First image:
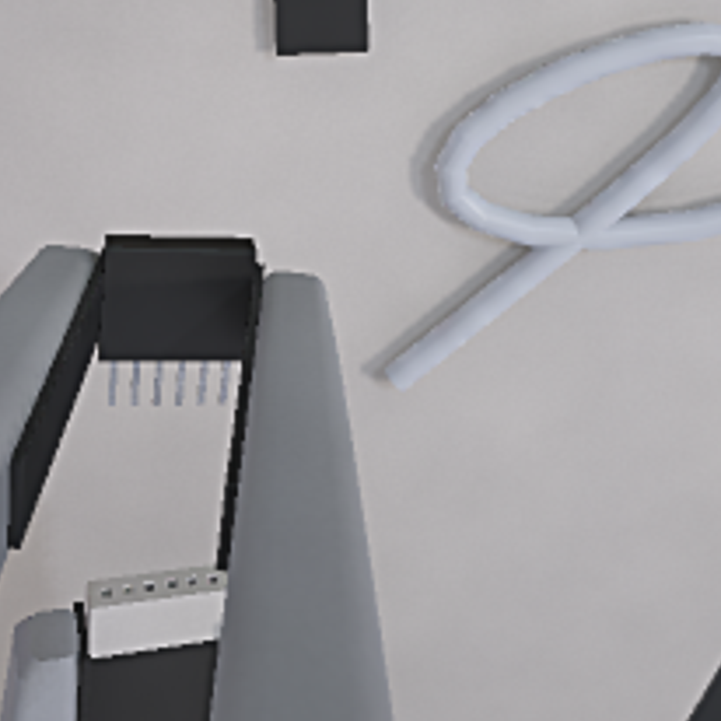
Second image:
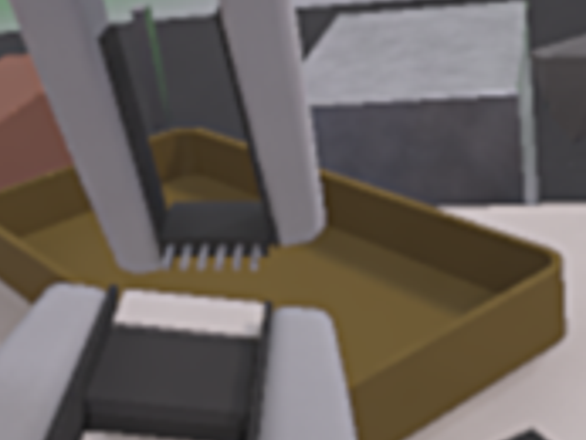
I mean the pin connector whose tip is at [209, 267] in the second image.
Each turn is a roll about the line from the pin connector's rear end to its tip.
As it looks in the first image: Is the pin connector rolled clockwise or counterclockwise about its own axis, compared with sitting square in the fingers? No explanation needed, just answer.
Counterclockwise

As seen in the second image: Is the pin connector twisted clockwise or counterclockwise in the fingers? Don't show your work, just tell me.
Clockwise

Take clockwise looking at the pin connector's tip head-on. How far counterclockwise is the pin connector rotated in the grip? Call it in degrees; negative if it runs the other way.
-12
